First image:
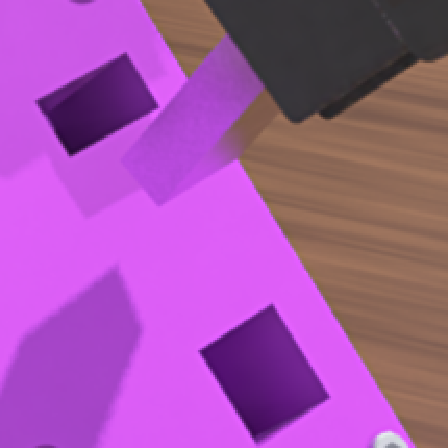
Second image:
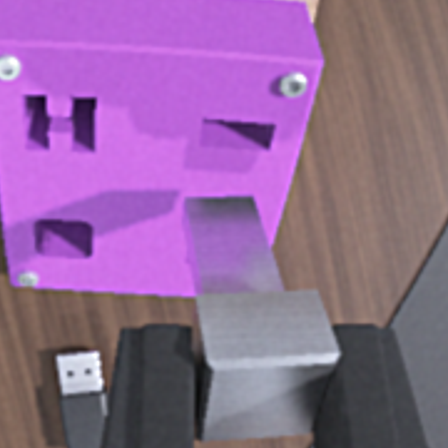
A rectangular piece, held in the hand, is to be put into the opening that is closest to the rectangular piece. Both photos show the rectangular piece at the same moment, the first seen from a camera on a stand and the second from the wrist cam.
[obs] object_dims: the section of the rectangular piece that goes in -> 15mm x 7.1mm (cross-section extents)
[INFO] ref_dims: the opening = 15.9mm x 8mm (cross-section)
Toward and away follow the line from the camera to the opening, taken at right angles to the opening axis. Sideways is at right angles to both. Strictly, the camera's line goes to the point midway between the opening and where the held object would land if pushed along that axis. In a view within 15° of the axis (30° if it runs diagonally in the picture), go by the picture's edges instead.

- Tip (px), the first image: [179, 159]
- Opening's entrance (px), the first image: [98, 104]
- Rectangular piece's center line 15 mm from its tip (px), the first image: [242, 87]
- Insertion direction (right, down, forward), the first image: [-0.51, 0.31, 0.80]
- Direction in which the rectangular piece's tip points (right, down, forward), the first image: [-0.46, 0.50, 0.73]
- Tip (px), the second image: [217, 209]
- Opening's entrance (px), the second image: [237, 135]
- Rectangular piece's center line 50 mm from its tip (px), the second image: [263, 393]
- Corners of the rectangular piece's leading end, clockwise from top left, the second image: [183, 196], [253, 195], [249, 221], [181, 223]
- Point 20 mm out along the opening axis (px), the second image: [243, 202]
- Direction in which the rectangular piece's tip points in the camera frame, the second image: [-0.05, -0.62, 0.79]
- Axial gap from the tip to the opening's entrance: 0.0117 m
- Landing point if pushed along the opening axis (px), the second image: [215, 171]
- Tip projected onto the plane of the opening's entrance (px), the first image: [128, 194]
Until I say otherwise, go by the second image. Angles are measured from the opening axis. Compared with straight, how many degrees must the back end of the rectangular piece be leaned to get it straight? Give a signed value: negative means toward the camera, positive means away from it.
+9°
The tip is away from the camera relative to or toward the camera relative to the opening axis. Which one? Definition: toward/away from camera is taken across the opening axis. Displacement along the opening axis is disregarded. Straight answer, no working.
Away
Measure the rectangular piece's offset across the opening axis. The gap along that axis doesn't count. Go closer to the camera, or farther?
Closer.
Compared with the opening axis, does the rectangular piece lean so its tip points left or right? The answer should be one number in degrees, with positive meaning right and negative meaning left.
-7
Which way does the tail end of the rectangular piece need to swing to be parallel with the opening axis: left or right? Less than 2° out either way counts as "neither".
Left
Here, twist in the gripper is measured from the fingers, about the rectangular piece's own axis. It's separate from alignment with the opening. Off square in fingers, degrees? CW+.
+2°
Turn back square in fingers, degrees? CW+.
-2°
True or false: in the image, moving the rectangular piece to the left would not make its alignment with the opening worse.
False
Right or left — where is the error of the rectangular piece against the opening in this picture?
Left
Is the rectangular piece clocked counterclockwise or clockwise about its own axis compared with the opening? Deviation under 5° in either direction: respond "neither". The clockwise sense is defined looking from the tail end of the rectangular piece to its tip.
neither
